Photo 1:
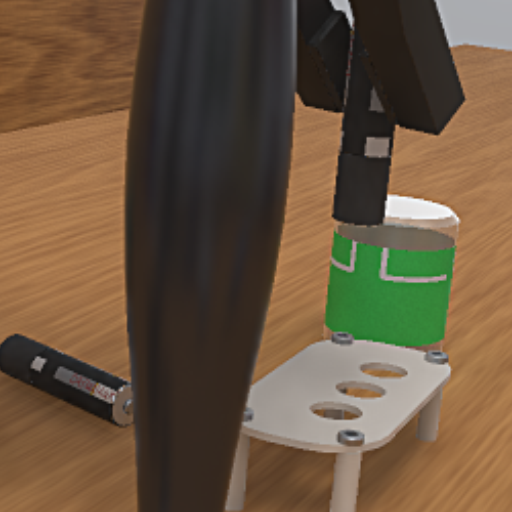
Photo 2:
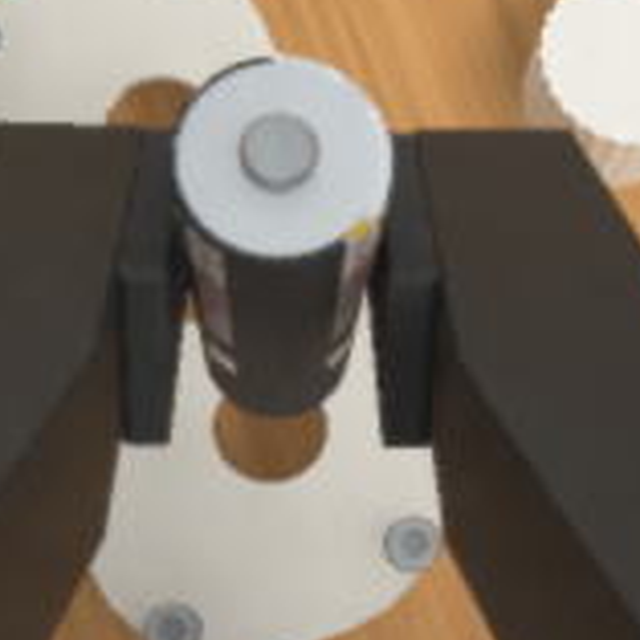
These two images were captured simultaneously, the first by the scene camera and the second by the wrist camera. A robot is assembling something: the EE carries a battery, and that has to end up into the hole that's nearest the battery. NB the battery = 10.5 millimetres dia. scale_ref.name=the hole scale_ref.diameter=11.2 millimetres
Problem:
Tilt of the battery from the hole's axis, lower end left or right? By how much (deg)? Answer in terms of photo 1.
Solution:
0°

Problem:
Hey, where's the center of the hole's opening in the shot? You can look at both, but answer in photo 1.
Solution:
(336, 410)

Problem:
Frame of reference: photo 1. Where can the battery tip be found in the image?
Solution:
(357, 220)

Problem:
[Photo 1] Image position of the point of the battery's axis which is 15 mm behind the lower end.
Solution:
(366, 146)

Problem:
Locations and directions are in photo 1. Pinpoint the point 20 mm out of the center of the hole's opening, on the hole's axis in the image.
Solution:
(346, 319)

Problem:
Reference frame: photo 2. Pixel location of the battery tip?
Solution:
(276, 348)

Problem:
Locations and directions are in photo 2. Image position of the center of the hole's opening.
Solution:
(270, 426)

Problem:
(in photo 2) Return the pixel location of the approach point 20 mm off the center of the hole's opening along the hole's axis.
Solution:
(270, 390)

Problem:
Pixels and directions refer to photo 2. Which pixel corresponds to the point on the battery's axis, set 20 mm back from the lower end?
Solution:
(277, 282)

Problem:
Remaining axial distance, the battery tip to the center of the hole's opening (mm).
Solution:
41 mm

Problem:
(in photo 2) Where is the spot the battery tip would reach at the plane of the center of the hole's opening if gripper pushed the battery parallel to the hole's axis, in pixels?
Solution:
(275, 432)

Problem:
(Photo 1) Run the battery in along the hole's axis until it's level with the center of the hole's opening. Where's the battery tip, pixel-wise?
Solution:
(336, 412)
